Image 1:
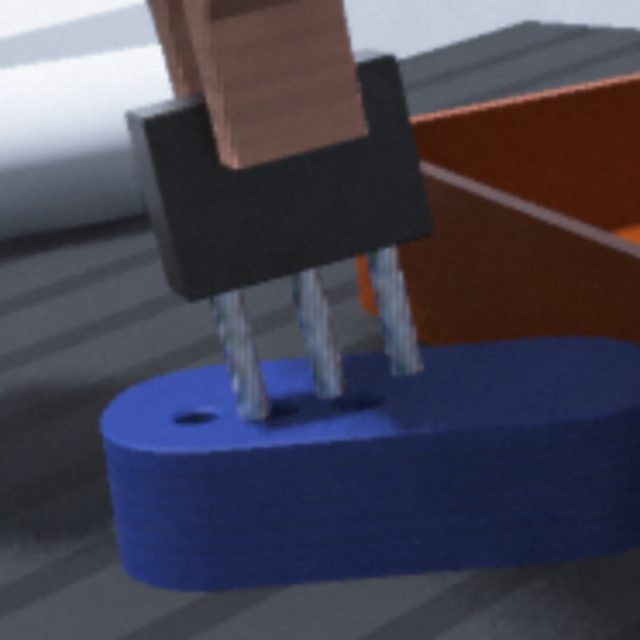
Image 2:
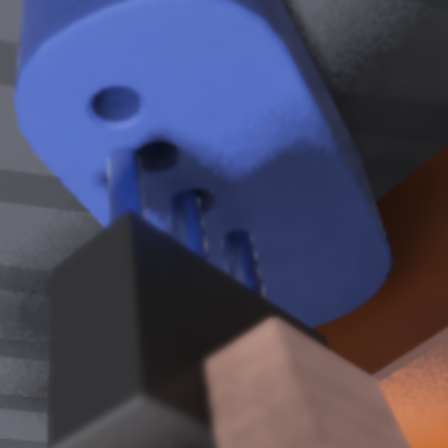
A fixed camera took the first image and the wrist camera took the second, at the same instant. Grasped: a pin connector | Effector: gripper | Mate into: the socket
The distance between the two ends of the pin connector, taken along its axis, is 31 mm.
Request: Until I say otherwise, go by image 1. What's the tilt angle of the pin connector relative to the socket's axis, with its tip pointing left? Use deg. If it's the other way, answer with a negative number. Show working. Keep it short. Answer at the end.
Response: Tip at [332, 393]
20 mm back along its center line: [285, 196]
If it were straight, that would be at [311, 195]
The difference has a component of 25.8 px left
At about 10.45 px/mm, that's 25.8 / 10.45 = 2.5 mm
Its back end leans asin(2.5 / 20) = 7° that way, so its tip points right
Answer: -7

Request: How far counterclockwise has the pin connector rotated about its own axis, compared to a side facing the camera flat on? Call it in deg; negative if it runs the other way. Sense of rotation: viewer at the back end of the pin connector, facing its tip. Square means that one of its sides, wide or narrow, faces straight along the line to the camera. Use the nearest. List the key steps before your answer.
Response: Across its tip, its midline runs from [241, 419] to [421, 367]
Square to the camera, that would run from [239, 414] to [425, 371]
So it's rolled about 12° counterclockwise
Answer: 12

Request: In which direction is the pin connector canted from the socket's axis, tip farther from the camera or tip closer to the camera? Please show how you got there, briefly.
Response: If it were straight, the pin connector would be seen about 71° from end-on
It's seen about 75° from end-on
Its back end leans 75 - 71 = 4° farther from the camera, so its tip points closer to the camera
Answer: closer

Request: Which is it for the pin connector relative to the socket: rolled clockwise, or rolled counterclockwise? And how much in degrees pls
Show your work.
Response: Across its tip, its midline runs from [241, 419] to [421, 367]
Matched to the socket, that would run from [239, 412] to [425, 373]
So it's rolled about 17° counterclockwise
Answer: counterclockwise, 17°
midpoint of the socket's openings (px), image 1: [277, 408]
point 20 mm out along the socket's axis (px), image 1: [254, 212]
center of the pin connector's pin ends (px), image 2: [183, 203]
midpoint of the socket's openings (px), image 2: [157, 160]
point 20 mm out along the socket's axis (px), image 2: [176, 343]
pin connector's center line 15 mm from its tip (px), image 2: [200, 319]
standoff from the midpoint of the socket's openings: 1.2 mm
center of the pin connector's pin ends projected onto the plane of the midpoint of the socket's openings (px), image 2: [182, 193]
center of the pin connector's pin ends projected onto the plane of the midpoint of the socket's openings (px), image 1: [333, 404]

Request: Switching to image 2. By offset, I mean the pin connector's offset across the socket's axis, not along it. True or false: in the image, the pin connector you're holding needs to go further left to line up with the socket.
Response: True

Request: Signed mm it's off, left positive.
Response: -2.0 mm
